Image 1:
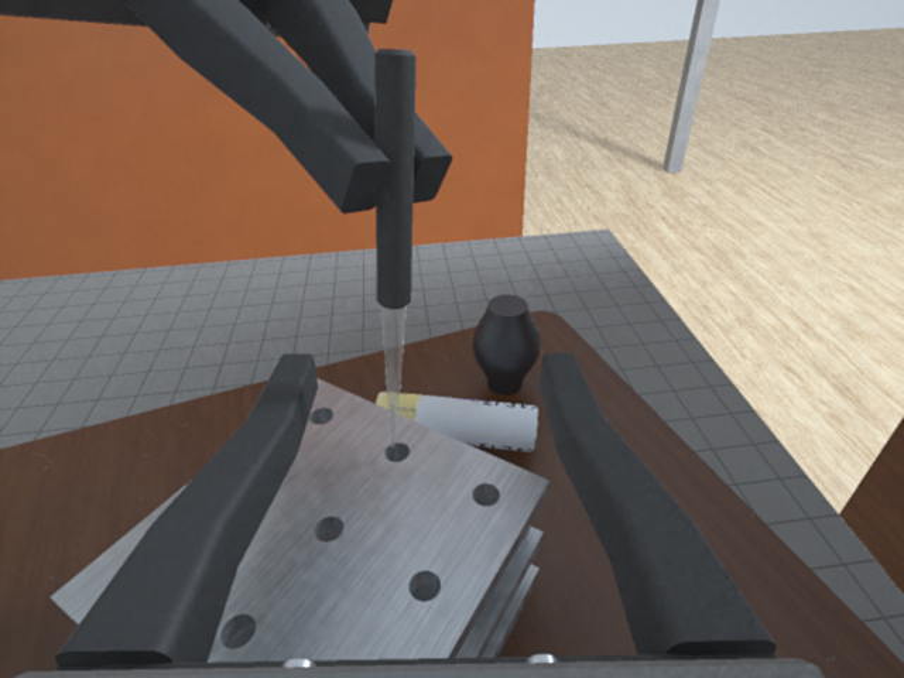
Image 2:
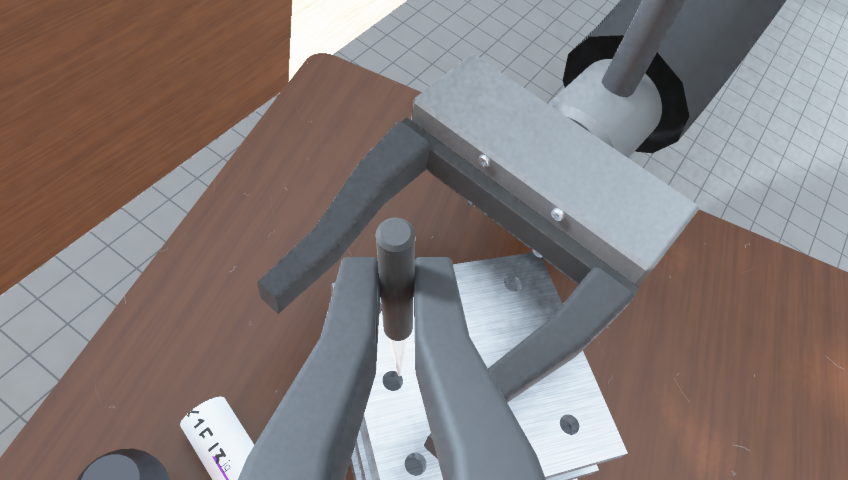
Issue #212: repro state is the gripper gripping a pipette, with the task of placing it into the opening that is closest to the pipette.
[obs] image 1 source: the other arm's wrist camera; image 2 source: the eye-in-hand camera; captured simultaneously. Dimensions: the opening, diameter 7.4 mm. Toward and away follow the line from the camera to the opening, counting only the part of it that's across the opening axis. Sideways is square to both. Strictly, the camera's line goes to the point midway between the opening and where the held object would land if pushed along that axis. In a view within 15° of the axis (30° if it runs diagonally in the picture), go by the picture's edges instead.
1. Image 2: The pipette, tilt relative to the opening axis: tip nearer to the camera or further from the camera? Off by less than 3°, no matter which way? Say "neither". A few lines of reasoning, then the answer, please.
Tip at (399, 374)
50 mm back along its center line: (397, 319)
If it were straight, that would be at (430, 308)
The difference has a component of 22.2 px nearer to the camera
At about 3.15 px/mm, that's 22.2 / 3.15 = 7.0 mm
Its rear end leans asin(7.0 / 50) = 8° that way, so its tip points further from the camera
Answer: further

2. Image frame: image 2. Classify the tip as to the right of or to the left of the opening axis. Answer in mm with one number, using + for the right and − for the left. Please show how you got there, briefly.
Tip at (399, 374), opening at (392, 380)
Gap along the axis ≈ 4.3 mm
Pushed straight in, it lands at (397, 379)
Its miss has a component of 3.4 px to the right
Scale that way ≈ 2.86 px/mm
Offset = 3.4 / 2.86 = 1.2 mm
Answer: 1.2

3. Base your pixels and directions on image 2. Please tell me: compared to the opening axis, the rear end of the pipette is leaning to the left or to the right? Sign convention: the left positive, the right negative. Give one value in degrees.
8
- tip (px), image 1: (393, 446)
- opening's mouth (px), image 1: (397, 452)
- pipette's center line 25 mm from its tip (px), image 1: (393, 369)
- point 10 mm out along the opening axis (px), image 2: (397, 370)
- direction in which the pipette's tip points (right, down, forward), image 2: [-0.02, 0.49, 0.87]
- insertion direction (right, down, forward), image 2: [-0.21, 0.54, 0.81]
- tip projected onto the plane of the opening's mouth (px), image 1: (394, 456)

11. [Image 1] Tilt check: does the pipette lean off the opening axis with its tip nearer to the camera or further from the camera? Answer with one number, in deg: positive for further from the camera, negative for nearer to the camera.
-9
